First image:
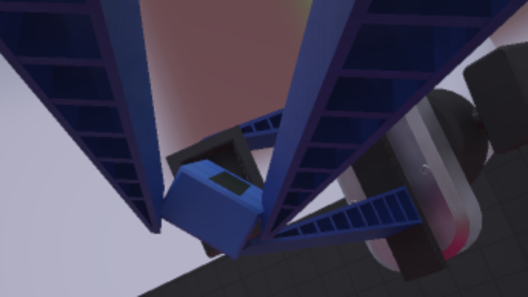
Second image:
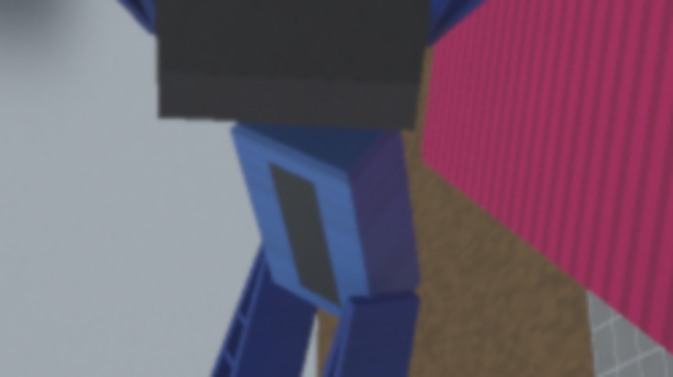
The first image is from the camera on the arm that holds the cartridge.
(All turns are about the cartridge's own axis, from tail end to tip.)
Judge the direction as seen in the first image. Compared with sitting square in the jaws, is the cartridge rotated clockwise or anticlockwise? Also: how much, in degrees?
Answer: 25 degrees clockwise
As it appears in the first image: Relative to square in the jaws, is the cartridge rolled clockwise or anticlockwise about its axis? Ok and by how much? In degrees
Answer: 25 degrees clockwise
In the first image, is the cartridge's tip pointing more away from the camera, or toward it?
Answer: Away
